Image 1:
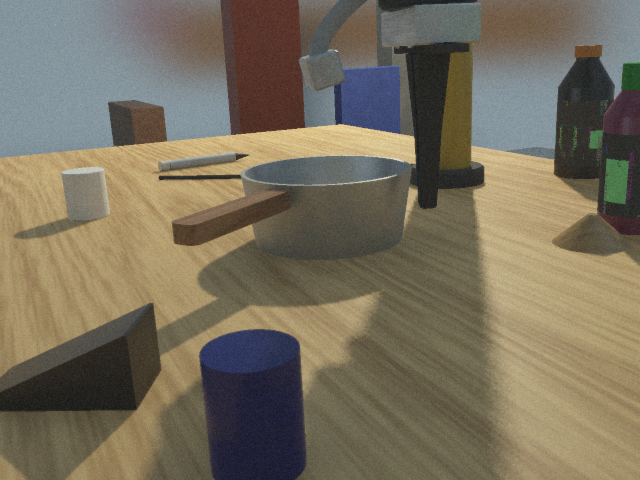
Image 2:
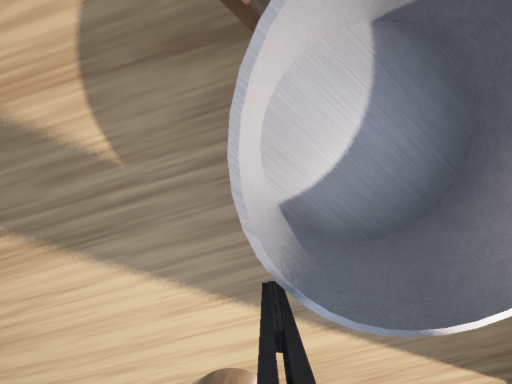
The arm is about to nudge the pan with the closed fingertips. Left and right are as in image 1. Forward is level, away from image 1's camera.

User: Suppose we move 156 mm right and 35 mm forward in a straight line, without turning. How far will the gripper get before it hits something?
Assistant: About 151 mm
